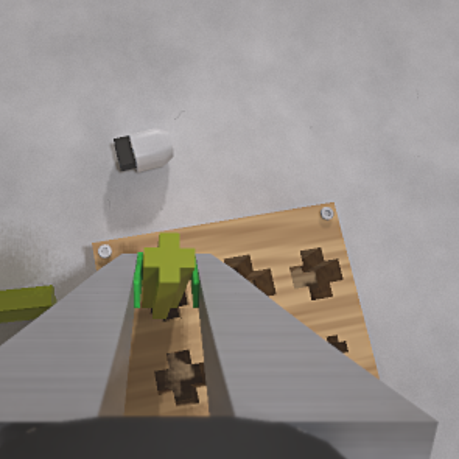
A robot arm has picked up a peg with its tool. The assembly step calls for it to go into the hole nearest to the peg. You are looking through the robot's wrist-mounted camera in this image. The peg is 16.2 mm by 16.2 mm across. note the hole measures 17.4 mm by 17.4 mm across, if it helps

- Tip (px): [159, 301]
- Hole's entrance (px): [168, 300]
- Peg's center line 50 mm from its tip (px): [164, 276]
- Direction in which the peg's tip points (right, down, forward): [-0.06, 0.25, 0.97]
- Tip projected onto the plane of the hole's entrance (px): [159, 301]
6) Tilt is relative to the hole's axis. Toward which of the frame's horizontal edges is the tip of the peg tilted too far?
Toward the bottom edge
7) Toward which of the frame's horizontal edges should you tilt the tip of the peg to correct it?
Toward the top edge
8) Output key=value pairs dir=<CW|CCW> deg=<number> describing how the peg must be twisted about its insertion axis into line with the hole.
dir=CCW deg=11
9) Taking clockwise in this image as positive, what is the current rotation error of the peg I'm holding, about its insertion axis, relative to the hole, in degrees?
+11°
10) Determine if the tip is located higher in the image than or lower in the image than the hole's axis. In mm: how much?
Lower, 0.7 mm
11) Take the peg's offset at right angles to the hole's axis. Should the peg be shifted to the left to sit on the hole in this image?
No
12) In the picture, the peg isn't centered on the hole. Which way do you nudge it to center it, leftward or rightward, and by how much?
Rightward, 4.2 mm
